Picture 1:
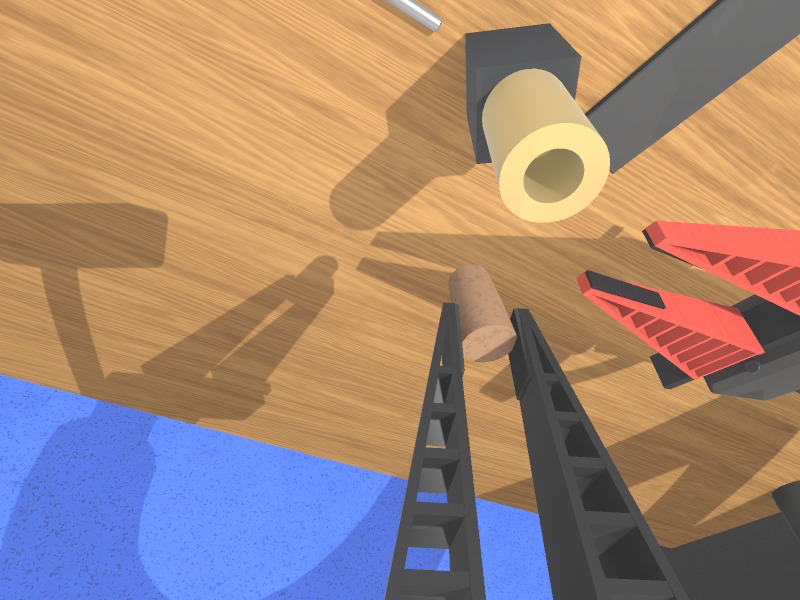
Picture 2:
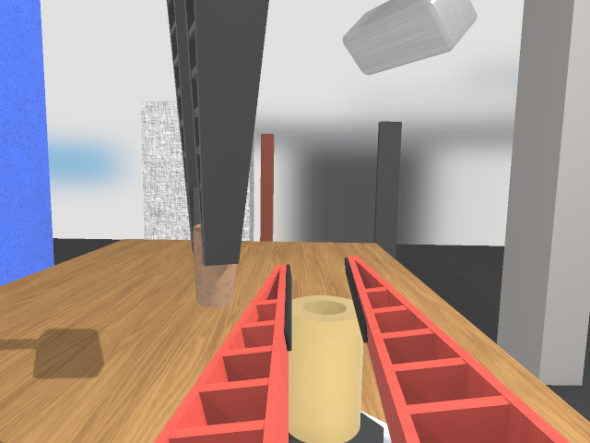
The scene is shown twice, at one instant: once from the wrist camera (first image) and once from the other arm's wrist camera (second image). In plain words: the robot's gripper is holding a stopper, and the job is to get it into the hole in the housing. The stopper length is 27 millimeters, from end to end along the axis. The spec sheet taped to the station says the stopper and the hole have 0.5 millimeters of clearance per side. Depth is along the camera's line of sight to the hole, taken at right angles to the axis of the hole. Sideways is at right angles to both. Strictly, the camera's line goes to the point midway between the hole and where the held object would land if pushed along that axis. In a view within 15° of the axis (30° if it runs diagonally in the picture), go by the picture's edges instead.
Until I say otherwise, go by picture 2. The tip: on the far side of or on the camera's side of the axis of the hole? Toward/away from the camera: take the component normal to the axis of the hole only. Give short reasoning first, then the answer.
Picture 2: tip at [214, 299], hole at [324, 307]
Picture 1: tip at [468, 280], hole at [553, 177]
Let g be the gap along the axis, d the offset away from picture 2's camera, and s the offset to the right in picture 2
s ≈ -39.9 mm
In picture 2 it looks 1.0 mm out along the axis: 0.95 g + 0.32 d + 0.04 s = 1.0
In picture 1 it looks 16.7 mm out along the axis: 0.53 g - 0.73 d - 0.44 s = 16.7
Solving: g = 1.9 mm, d = 2.5 mm
So: Far side
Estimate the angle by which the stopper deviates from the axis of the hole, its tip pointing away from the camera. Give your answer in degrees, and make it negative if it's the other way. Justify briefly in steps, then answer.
If it were straight, the stopper would be seen about 72° from end-on
It's seen about 65° from end-on
Its back end leans 72 - 65 = 7° towards the camera, so its tip points away from the camera
So: 7
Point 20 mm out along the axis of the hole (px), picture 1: [572, 218]
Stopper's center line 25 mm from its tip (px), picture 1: [487, 339]
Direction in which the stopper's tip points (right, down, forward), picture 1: [-0.11, -0.70, 0.71]
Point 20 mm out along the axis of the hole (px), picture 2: [326, 253]
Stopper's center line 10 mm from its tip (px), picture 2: [215, 273]
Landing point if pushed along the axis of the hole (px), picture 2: [214, 305]
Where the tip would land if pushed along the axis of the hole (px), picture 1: [467, 275]
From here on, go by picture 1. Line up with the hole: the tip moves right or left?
Right
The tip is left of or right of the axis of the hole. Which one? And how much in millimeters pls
Left, 30.5 mm
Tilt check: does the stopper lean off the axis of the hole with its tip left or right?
Left
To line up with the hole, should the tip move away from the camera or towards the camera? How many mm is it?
Towards, 25.9 mm
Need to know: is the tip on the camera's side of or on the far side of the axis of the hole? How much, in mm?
Far side, 25.9 mm
